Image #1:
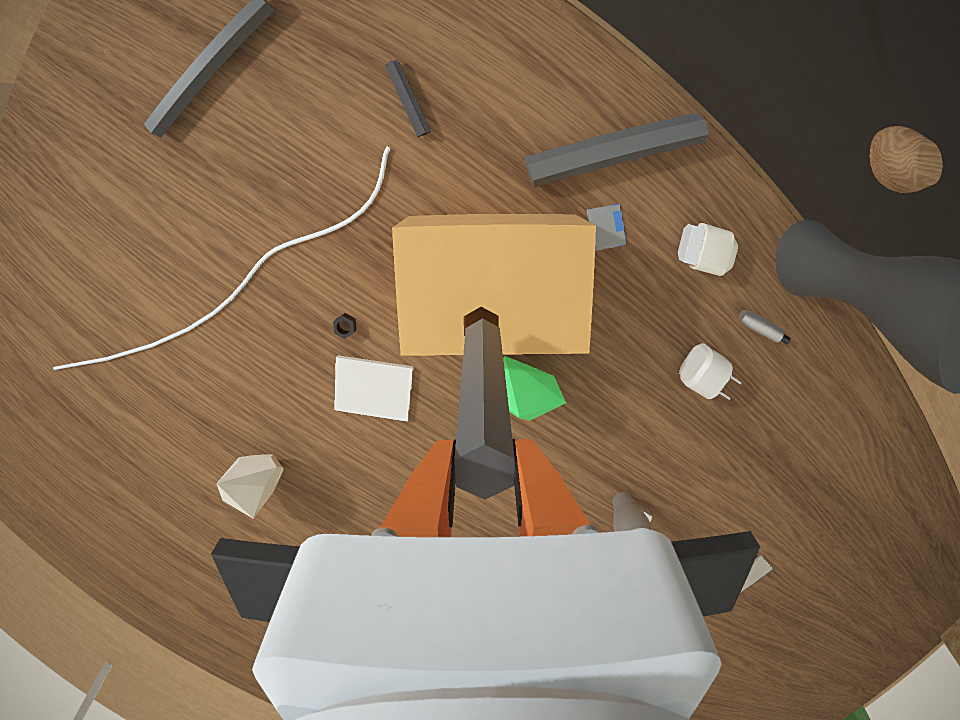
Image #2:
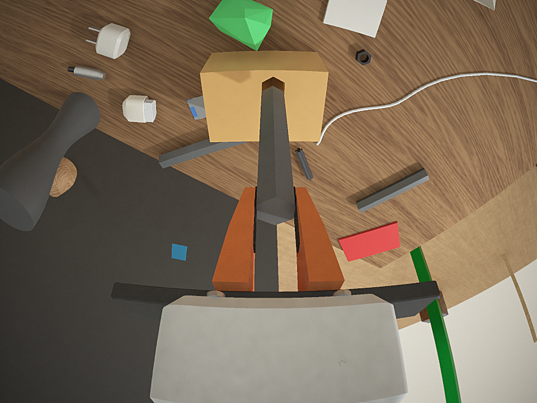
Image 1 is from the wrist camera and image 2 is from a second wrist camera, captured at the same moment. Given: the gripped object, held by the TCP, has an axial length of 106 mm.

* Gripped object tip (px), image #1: (482, 337)
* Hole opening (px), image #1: (481, 325)
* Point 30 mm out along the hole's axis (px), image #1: (481, 348)
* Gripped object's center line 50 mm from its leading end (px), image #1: (483, 383)
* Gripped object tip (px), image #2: (272, 97)
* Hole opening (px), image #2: (273, 88)
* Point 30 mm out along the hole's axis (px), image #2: (274, 106)
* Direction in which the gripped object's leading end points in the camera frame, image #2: [0.00, -0.74, 0.68]
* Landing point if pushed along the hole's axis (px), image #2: (272, 88)
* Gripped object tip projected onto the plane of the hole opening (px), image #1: (482, 326)

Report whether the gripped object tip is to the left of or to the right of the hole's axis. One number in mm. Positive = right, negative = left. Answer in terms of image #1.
0.7
